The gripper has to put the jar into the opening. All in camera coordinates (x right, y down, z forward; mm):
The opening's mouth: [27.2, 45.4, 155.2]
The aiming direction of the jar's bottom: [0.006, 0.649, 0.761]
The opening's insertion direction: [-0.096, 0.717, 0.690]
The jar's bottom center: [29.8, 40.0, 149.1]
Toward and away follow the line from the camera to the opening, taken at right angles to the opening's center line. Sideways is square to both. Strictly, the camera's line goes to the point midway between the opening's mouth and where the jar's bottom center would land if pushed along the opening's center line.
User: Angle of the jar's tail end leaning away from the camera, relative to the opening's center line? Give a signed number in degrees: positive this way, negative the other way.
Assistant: -8

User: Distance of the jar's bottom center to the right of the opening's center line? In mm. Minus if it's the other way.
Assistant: 1.9

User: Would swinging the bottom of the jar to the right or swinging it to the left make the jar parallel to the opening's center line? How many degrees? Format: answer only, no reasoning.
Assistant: left, 3°
